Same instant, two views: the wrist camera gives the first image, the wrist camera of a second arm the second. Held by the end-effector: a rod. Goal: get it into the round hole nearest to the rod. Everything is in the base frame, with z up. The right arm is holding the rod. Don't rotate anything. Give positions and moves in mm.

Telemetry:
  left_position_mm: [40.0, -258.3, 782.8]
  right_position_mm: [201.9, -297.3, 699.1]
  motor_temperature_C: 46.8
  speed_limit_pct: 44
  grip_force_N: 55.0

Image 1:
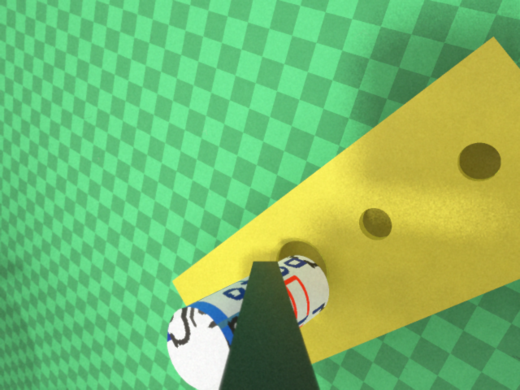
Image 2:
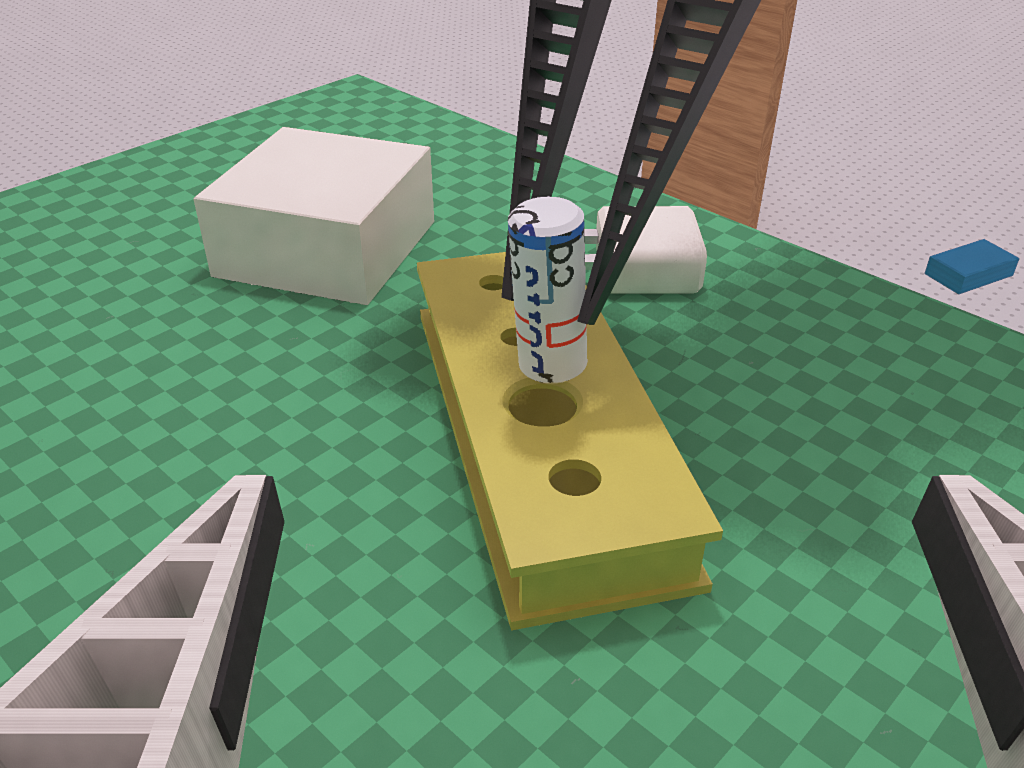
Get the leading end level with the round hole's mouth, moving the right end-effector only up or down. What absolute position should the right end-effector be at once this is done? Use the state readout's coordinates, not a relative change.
[201.9, -297.3, 689.8]
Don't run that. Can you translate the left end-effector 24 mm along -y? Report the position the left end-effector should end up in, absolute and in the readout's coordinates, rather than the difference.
[40.0, -282.3, 782.8]
